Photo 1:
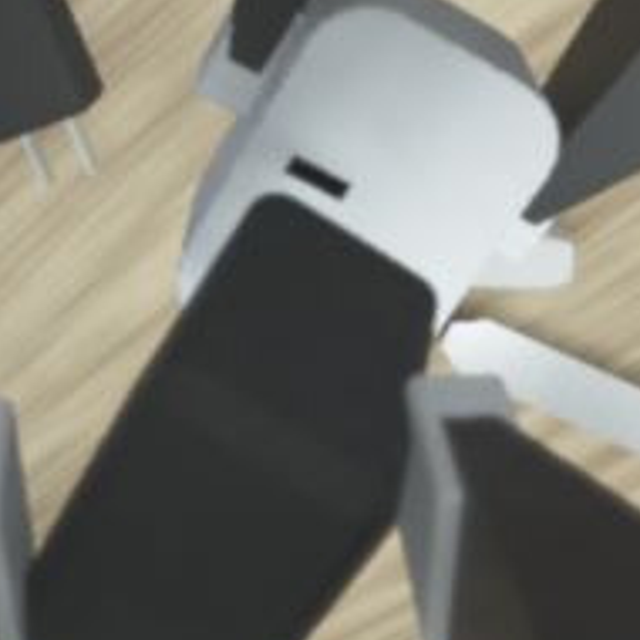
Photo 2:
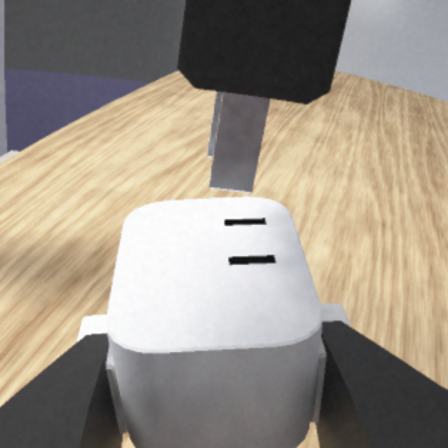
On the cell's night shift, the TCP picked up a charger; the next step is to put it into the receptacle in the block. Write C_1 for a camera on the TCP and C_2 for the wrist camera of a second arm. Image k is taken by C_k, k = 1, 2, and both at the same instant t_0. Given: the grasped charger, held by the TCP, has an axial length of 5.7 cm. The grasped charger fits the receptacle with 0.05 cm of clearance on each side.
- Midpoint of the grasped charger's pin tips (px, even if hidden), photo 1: (309, 288)
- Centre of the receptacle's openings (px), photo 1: (289, 224)
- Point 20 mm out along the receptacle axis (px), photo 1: (284, 305)
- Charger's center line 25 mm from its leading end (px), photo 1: (264, 392)
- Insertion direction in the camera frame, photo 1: [0.06, -0.62, 0.78]
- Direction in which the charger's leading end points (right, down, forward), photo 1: [0.21, -0.55, 0.81]
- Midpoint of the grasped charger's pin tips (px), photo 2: (227, 173)
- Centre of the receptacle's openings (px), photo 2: (248, 239)
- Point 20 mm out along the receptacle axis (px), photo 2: (248, 124)
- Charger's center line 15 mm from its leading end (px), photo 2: (243, 81)
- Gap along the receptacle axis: 11.8 mm
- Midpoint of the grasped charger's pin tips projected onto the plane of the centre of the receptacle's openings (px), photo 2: (229, 238)
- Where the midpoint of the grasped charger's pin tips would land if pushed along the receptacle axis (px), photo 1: (310, 242)

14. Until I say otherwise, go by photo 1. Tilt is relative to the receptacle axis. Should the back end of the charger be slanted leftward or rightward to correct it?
It should be slanted rightward.

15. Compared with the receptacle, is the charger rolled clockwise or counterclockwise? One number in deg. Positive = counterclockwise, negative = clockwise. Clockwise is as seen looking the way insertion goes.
-1

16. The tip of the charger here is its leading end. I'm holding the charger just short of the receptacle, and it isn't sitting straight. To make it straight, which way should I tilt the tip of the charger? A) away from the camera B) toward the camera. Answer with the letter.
B

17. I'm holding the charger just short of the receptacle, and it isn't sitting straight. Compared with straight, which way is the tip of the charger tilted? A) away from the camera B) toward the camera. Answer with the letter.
A

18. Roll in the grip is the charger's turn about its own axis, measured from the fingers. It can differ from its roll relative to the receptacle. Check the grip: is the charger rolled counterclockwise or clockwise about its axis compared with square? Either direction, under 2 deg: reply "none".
Clockwise

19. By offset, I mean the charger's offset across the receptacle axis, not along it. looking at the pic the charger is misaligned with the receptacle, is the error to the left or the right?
to the right

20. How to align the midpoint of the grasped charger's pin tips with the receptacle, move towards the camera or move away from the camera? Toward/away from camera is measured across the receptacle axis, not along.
Towards

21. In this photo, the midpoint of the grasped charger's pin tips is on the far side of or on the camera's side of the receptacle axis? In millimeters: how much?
2.1 mm to the far side
